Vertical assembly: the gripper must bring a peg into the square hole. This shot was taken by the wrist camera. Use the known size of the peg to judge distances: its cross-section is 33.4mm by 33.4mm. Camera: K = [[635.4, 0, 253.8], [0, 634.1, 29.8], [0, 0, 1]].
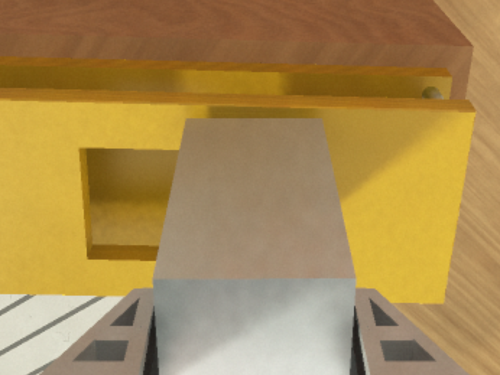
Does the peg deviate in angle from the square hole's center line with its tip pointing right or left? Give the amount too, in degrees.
0°

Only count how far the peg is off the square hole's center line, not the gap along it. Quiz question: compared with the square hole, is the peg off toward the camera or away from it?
Toward it

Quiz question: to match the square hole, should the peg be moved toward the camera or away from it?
Away from it

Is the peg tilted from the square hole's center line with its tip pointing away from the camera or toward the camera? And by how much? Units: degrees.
0°

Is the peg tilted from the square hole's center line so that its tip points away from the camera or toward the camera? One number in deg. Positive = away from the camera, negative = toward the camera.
0

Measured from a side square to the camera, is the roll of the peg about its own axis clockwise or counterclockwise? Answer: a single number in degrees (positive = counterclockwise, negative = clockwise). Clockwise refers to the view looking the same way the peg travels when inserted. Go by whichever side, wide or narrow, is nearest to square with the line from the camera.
0

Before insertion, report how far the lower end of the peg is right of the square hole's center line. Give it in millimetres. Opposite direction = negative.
26

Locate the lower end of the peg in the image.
[254, 176]

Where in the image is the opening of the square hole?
[149, 207]

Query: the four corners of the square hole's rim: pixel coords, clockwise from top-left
[78, 147], [216, 150], [215, 262], [87, 259]

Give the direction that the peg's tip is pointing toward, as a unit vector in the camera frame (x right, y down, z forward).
[0.00, -0.35, 0.94]

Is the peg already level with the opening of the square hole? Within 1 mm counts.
no

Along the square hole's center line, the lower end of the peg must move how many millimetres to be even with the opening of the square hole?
4 mm

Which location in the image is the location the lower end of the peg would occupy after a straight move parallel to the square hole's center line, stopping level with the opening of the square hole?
[254, 168]
